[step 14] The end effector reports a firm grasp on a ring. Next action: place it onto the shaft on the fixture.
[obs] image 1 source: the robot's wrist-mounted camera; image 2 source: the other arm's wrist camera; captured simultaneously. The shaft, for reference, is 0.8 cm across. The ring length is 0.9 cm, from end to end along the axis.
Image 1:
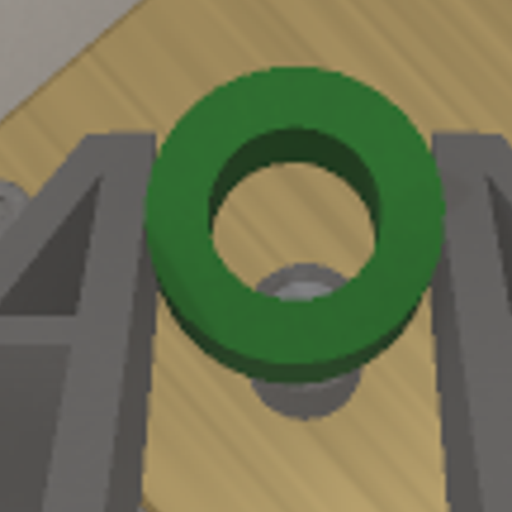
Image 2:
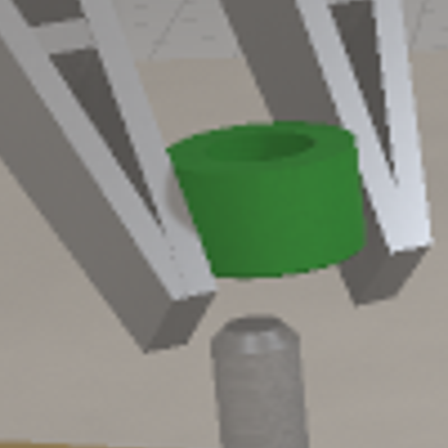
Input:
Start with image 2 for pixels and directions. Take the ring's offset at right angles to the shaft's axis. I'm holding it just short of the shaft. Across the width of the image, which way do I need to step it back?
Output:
To the left.
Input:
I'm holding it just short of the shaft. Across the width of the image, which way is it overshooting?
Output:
To the right.
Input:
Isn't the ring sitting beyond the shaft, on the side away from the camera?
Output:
No
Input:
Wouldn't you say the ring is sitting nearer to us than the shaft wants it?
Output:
Yes
